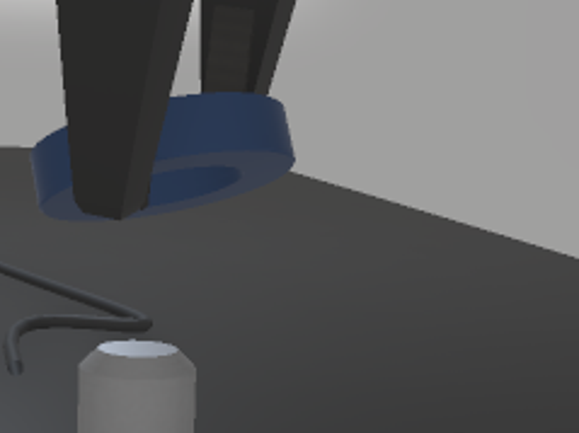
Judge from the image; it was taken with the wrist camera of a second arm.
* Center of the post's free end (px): (137, 348)
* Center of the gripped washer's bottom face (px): (168, 188)
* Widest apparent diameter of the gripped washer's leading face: 260 px
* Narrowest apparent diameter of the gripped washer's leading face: 54 px
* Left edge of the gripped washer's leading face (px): (39, 211)
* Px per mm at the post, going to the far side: 1.9
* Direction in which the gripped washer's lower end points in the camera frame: [0.20, 0.97, -0.13]
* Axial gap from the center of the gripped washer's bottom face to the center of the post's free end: 17.2 mm
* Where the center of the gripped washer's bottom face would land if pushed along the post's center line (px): (162, 351)

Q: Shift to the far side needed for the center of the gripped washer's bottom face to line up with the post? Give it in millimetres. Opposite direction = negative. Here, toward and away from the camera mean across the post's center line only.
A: 1.0

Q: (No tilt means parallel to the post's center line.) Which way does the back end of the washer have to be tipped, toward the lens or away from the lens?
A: Toward the lens

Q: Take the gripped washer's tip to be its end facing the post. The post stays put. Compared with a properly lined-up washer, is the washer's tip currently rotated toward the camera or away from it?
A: The tip is rotated 17° toward the camera.

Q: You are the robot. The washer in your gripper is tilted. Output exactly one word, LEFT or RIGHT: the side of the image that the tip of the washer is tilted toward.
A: RIGHT

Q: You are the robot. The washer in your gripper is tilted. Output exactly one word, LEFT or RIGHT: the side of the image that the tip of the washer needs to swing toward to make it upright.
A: LEFT
